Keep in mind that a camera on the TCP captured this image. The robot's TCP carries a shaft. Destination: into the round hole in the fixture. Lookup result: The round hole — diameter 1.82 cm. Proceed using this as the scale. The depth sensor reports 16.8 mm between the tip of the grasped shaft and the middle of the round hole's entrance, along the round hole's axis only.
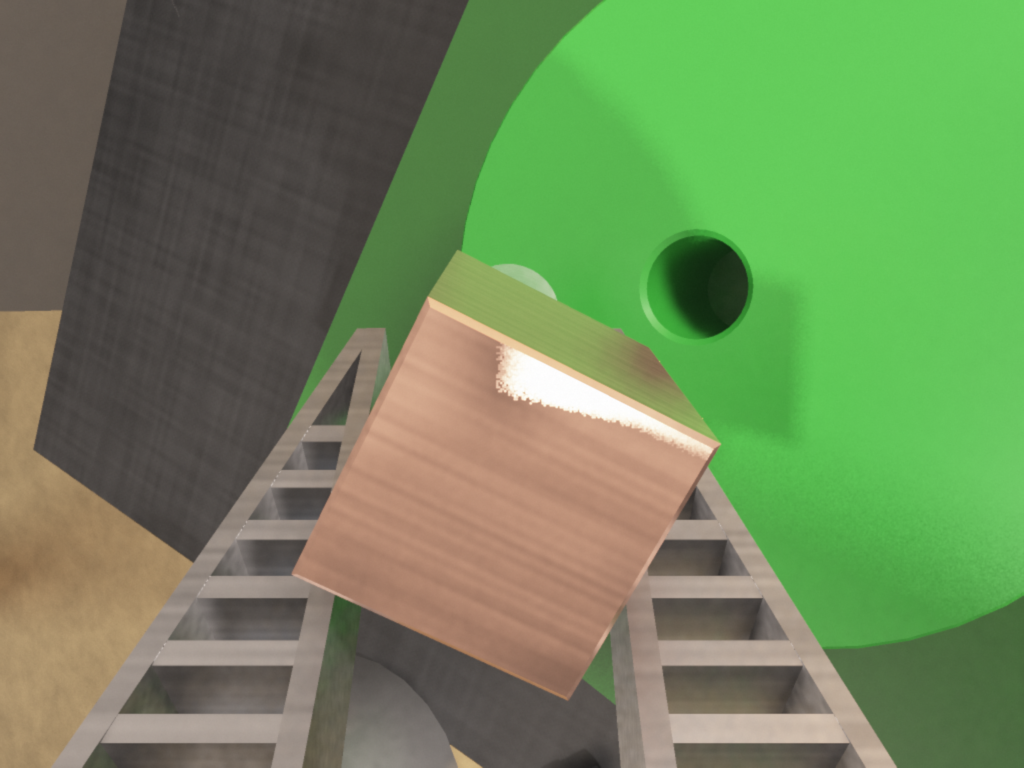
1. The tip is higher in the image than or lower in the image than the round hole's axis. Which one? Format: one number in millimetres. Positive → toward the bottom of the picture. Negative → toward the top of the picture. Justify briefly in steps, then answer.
Tip at (507, 315), round hole at (694, 287)
Gap along the axis ≈ 16.8 mm
Pushed straight in, it lands at (548, 313)
Its miss has a component of 22.7 px toward the bottom of the picture
Scale that way ≈ 5.52 px/mm
Offset = 22.7 / 5.52 = 4.1 mm
=> 4.1

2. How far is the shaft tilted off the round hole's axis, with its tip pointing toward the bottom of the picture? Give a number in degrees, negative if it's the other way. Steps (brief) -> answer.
Tip at (507, 315)
50 mm back along its center line: (505, 386)
If it were straight, that would be at (319, 325)
The difference has a component of 63.2 px toward the bottom of the picture
At about 8.31 px/mm, that's 63.2 / 8.31 = 7.6 mm
Its back end leans asin(7.6 / 50) = 9° that way, so its tip points toward the top of the picture
=> -9

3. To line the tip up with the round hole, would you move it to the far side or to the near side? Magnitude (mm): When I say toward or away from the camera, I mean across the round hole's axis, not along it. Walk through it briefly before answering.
Tip at (507, 315), round hole at (694, 287)
Gap along the axis ≈ 16.8 mm
Pushed straight in, it lands at (548, 313)
Its miss has a component of 146.2 px to the far side
Scale that way ≈ 5.19 px/mm
Offset = 146.2 / 5.19 = 28.2 mm
=> near side, 28.2 mm

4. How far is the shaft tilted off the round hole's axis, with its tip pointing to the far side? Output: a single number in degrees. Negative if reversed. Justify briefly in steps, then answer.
Tip at (507, 315)
50 mm back along its center line: (505, 386)
If it were straight, that would be at (319, 325)
The difference has a component of 156.1 px to the near side
At about 6.96 px/mm, that's 156.1 / 6.96 = 22.4 mm
Its back end leans asin(22.4 / 50) = 27° that way, so its tip points to the far side
=> 27

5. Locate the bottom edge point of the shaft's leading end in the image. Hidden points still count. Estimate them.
(508, 366)

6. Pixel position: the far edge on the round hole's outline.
(644, 289)

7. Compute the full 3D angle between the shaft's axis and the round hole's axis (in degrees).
28°
